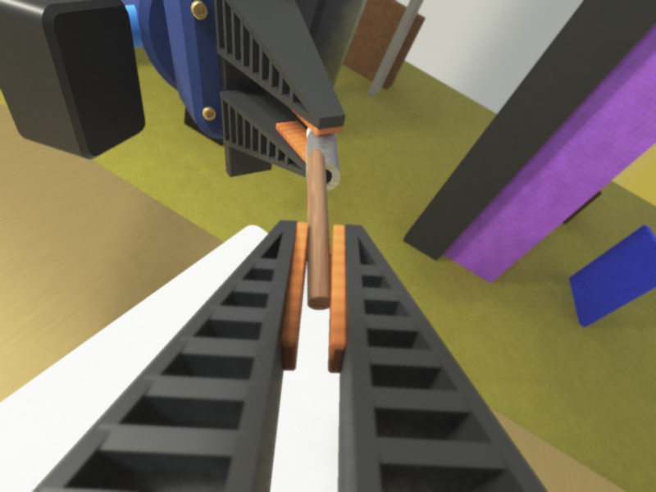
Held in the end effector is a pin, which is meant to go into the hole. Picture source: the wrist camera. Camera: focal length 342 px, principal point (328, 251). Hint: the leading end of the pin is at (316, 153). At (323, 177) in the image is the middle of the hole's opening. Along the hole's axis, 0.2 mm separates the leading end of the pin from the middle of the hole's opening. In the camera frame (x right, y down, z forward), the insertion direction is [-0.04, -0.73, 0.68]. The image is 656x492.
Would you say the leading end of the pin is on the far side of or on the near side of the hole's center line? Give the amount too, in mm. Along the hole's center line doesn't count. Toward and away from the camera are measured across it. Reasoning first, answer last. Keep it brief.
Tip at (316, 153), hole at (323, 177)
Gap along the axis ≈ 0.2 mm
Pushed straight in, it lands at (316, 152)
Its miss has a component of 25.3 px to the near side
Scale that way ≈ 3.56 px/mm
Offset = 25.3 / 3.56 = 7.1 mm
So: near side, 7.1 mm
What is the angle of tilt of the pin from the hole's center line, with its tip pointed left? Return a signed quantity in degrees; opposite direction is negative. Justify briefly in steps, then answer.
Tip at (316, 153)
30 mm back along its center line: (318, 248)
If it were straight, that would be at (318, 243)
The difference has a component of 0.0 px left
At about 5.64 px/mm, that's 0.0 / 5.64 = 0.0 mm
Its tail end leans asin(0.0 / 30) = 0° that way
So: 0
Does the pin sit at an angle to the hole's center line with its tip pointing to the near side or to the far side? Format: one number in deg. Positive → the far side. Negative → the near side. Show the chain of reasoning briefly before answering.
If it were straight, the pin would be seen about 31° from end-on
It's seen about 33° from end-on
Its tail end leans 33 - 31 = 2° to the far side, so its tip points to the near side
So: -2
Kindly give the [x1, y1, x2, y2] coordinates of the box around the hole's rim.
[314, 170, 332, 185]
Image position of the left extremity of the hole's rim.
(314, 178)
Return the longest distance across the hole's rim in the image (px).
18 px
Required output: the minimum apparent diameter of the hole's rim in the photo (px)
15 px
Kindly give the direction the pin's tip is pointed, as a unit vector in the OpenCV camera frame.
[-0.04, -0.76, 0.65]
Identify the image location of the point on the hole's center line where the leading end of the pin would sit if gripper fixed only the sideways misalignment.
(323, 178)
